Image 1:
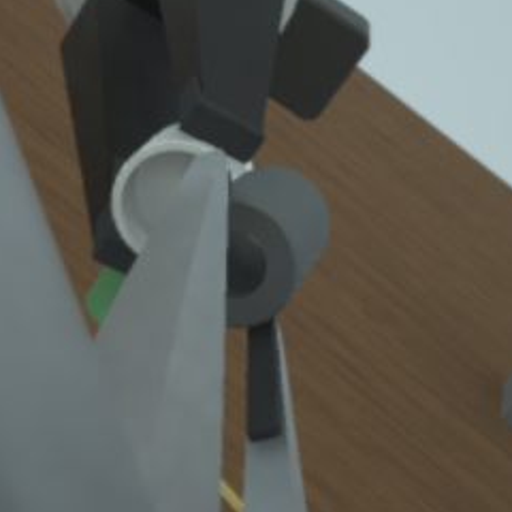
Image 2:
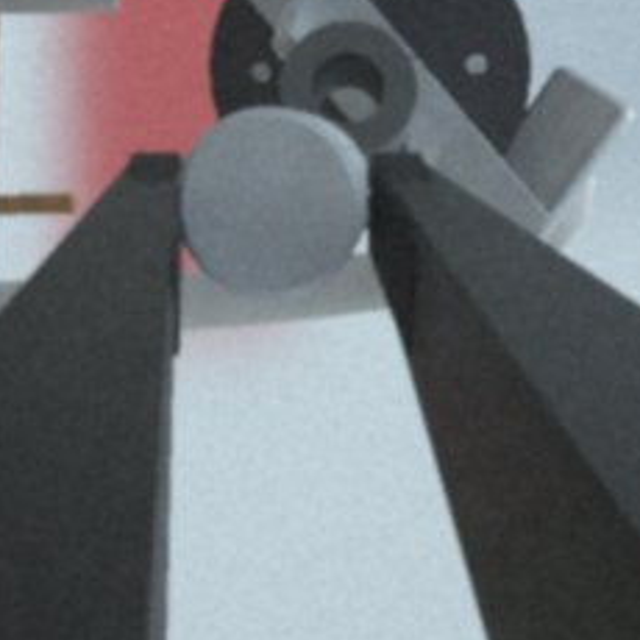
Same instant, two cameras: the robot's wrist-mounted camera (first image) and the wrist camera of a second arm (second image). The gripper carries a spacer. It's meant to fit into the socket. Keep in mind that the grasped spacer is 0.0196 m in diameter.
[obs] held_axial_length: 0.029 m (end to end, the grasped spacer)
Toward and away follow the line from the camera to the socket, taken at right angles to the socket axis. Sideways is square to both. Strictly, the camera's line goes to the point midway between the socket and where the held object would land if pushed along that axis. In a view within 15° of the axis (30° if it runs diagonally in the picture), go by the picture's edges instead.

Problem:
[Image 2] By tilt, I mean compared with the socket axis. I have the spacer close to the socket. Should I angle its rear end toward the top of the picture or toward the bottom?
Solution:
Top
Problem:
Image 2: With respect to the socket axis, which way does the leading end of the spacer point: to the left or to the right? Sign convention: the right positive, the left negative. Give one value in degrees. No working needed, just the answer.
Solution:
3
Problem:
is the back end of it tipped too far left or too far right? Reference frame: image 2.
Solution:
left
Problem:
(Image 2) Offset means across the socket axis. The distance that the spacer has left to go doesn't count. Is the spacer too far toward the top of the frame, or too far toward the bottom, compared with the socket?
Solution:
Too far toward the top
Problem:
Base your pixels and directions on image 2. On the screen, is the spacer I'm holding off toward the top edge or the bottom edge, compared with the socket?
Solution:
top
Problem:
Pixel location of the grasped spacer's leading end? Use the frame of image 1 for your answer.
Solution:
(273, 221)
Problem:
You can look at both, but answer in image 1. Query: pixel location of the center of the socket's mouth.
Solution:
(176, 206)
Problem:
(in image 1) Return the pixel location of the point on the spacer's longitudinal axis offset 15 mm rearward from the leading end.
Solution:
(253, 241)
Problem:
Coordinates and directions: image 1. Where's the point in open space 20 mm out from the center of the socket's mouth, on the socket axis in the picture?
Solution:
(155, 236)
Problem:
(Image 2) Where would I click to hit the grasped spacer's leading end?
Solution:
(348, 86)
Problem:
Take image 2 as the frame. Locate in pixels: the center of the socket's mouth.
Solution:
(288, 194)
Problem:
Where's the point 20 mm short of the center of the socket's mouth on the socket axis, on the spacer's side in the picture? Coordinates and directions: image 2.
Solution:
(301, 188)
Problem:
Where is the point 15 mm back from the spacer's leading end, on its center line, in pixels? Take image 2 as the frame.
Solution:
(348, 104)
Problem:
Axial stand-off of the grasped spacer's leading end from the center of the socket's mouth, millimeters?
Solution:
2 mm
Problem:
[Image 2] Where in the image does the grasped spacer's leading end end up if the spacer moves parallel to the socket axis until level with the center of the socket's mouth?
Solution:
(347, 86)
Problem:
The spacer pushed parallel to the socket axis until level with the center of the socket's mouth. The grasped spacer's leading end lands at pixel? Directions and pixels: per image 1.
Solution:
(274, 218)
